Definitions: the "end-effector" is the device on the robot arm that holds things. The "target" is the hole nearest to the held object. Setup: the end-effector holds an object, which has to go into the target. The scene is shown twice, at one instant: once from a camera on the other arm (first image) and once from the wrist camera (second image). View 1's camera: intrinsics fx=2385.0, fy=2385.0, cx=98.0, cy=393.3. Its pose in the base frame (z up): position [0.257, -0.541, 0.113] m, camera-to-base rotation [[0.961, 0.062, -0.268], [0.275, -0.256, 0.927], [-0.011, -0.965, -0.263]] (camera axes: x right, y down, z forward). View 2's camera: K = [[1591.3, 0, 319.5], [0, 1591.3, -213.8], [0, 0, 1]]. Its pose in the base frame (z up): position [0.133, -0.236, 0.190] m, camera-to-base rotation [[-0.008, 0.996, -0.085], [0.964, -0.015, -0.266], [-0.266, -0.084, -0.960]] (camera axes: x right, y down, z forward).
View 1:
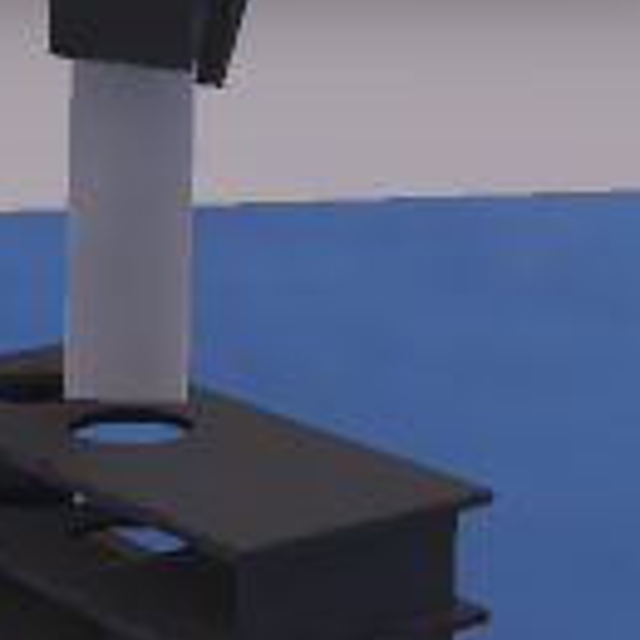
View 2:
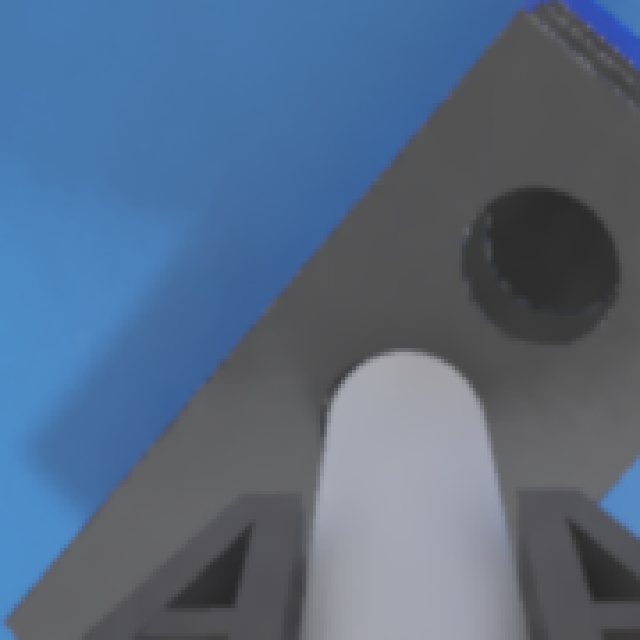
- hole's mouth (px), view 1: (130, 425)
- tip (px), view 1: (125, 398)
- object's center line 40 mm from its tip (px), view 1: (133, 69)
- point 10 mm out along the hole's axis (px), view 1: (129, 345)
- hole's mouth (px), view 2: (395, 434)
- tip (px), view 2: (406, 433)
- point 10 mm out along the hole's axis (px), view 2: (371, 467)
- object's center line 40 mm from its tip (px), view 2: (412, 597)
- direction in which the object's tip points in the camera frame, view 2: [0.04, 0.11, 0.99]
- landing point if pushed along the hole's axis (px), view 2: (412, 424)
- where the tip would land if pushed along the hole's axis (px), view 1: (125, 421)
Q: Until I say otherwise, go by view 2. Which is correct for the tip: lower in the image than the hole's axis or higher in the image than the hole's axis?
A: higher
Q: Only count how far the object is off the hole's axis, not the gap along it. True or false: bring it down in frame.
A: True
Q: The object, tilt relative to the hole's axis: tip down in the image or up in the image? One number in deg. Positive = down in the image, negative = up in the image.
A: 1
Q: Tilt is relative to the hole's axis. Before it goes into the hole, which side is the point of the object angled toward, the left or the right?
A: It's angled toward the left.
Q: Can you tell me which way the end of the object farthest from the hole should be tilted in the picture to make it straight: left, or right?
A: Left
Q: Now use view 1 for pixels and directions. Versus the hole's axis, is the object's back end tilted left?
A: no
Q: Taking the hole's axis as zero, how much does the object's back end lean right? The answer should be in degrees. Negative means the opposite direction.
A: 2
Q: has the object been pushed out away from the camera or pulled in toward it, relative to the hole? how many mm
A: pushed out away from the camera, 2.0 mm
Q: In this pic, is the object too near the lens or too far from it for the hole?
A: Too far
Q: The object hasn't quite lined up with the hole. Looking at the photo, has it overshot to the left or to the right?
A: It has overshot to the left.
